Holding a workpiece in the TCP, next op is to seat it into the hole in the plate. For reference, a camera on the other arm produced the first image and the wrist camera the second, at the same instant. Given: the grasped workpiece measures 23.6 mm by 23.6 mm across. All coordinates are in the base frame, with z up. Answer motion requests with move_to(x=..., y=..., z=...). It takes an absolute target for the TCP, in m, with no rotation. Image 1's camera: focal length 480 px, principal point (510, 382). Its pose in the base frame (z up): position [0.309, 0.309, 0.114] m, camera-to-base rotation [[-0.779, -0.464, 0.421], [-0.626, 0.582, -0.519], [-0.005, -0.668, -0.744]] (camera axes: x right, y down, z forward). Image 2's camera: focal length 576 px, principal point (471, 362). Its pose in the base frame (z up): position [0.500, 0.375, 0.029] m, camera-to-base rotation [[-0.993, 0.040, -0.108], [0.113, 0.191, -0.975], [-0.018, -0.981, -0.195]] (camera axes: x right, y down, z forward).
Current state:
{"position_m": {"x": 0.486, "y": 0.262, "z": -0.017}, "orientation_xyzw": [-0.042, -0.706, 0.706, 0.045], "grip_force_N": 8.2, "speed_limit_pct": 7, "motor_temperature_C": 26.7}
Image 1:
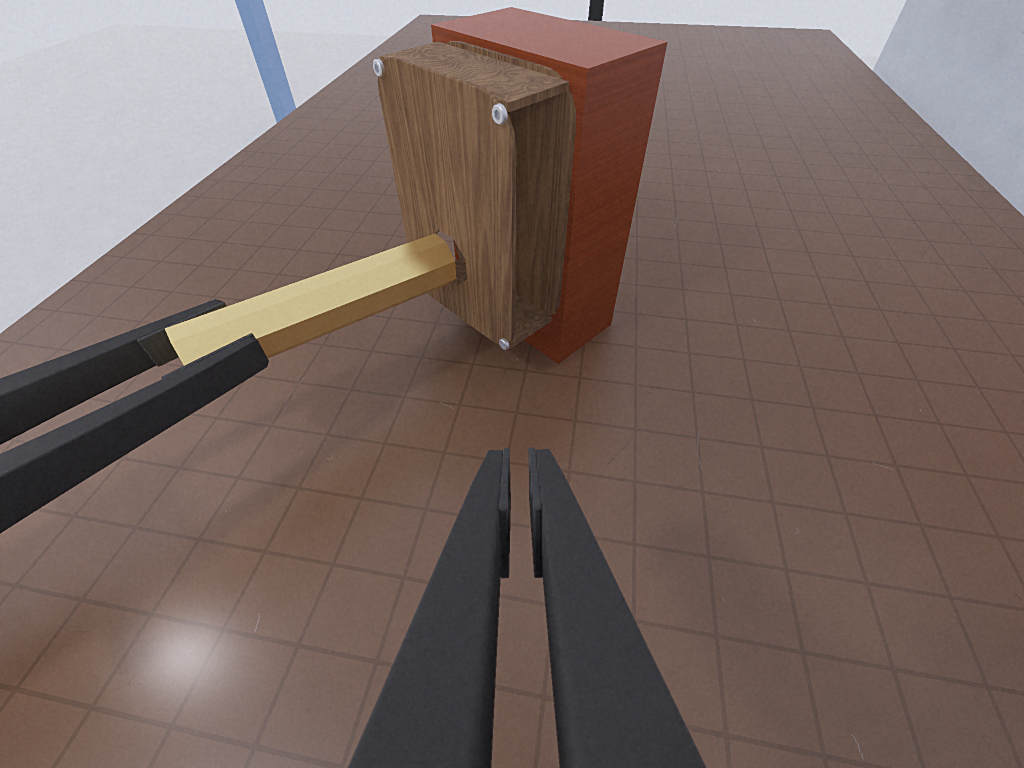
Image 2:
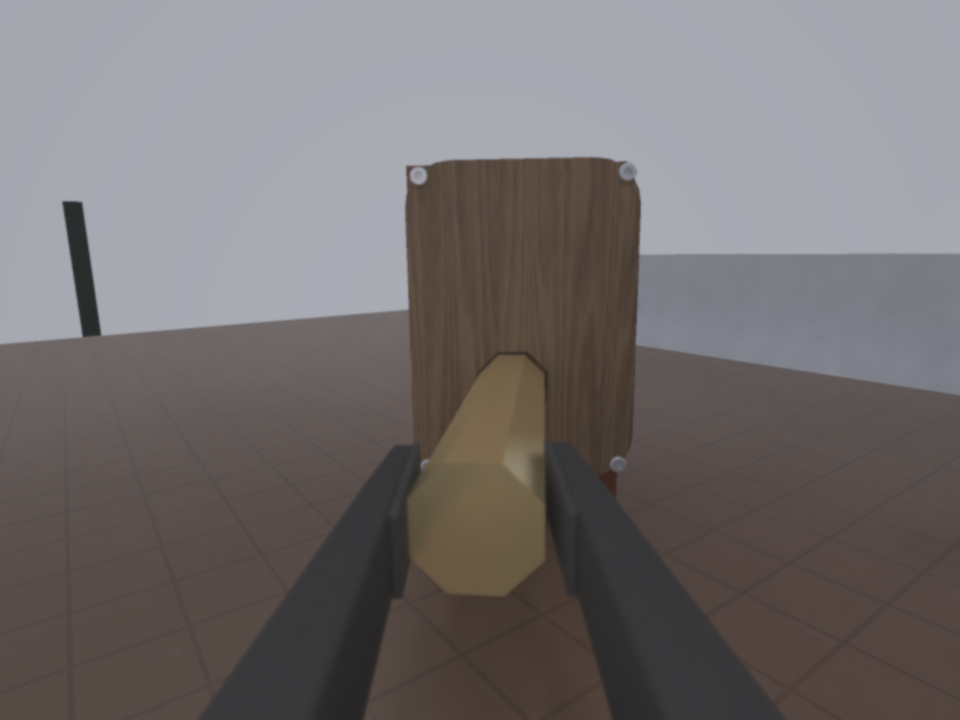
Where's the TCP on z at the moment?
-0.017

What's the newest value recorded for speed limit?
7%

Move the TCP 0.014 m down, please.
move_to(x=0.486, y=0.262, z=-0.031)

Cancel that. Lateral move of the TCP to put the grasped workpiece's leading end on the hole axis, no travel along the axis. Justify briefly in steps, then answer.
Now at {"x": 0.486, "y": 0.262, "z": -0.017}
Move by {"x": 0.000, "y": 0.000, "z": -0.001}
x: 0.486 + 0.000 = 0.486
y: 0.262 + 0.000 = 0.262
z: -0.017 - 0.001 = -0.018
So: move_to(x=0.486, y=0.262, z=-0.018)
